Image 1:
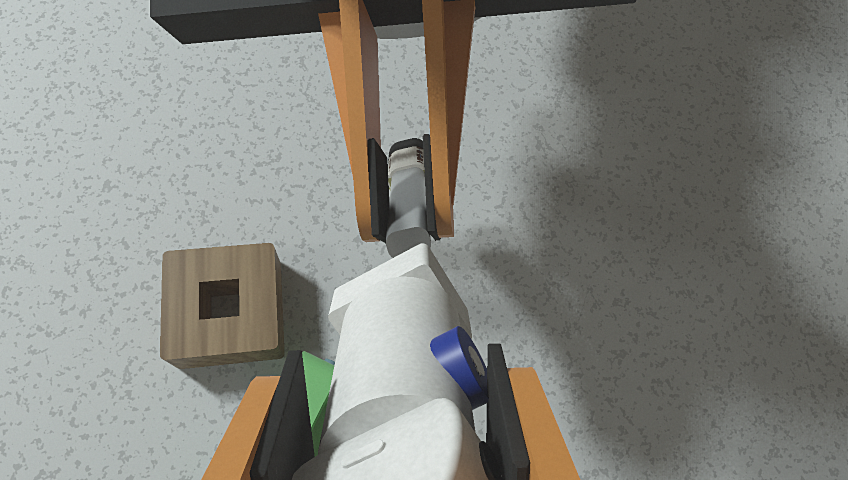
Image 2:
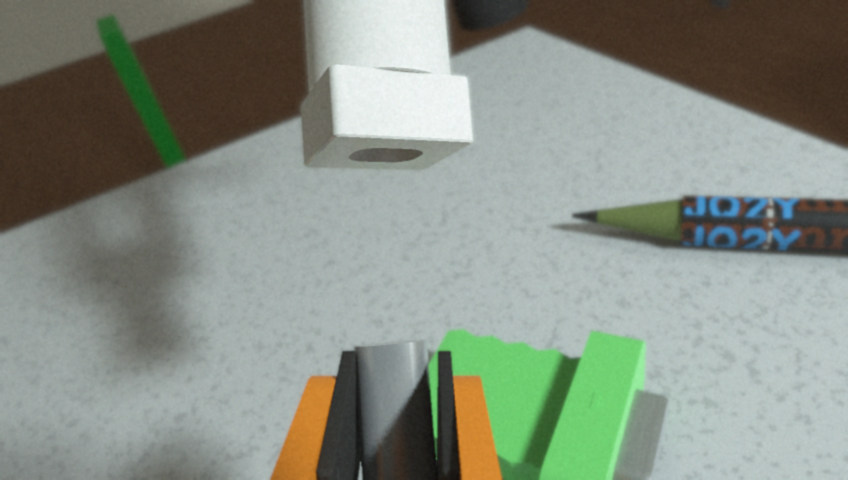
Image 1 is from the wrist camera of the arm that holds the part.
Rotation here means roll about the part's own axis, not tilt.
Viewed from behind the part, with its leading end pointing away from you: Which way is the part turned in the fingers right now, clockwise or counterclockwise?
Counterclockwise
